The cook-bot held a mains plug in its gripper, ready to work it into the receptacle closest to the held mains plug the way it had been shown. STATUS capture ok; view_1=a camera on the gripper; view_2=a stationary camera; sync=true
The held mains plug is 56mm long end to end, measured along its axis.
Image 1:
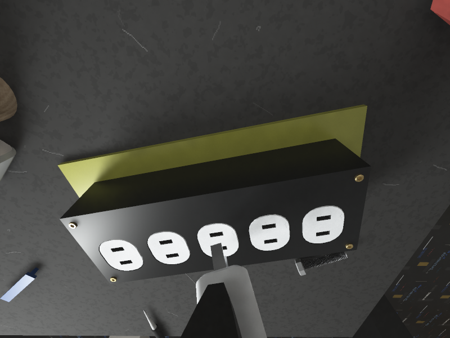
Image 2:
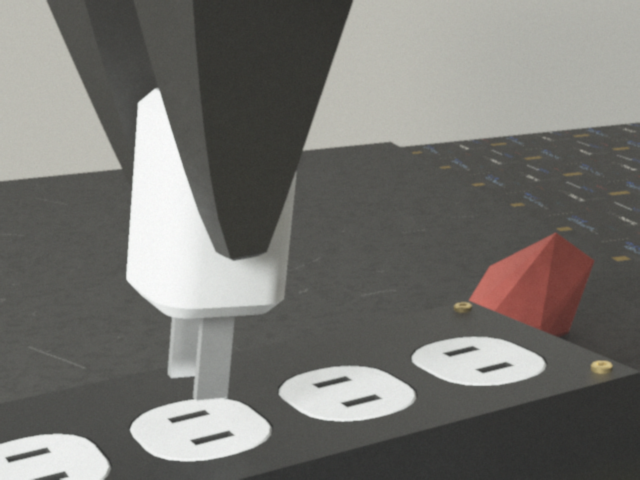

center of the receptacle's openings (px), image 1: (218, 241)
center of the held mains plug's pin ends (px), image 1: (218, 251)
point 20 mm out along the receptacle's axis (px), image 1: (218, 271)
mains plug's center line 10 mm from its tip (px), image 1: (221, 266)
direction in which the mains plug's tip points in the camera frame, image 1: [-0.18, -0.52, 0.84]
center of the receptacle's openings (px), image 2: (200, 426)
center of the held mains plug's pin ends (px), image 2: (196, 387)
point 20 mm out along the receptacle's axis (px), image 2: (190, 327)
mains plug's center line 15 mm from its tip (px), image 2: (203, 312)
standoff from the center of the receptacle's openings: 8 mm
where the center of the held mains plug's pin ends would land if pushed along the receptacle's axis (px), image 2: (200, 425)
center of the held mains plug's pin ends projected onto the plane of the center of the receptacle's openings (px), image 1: (218, 240)

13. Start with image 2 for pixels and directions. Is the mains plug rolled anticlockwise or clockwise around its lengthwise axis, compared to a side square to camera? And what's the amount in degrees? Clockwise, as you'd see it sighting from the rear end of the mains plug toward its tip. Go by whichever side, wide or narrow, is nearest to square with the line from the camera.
25° anticlockwise

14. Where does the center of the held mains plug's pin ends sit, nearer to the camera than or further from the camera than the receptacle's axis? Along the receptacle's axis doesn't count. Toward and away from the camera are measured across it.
further

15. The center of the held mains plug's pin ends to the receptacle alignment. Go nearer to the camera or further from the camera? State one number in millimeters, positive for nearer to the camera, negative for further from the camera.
+1

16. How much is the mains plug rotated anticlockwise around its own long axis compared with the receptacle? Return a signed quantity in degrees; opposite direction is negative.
+2

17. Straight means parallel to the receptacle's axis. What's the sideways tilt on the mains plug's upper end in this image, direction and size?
Right, 10°

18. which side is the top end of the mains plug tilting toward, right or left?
right
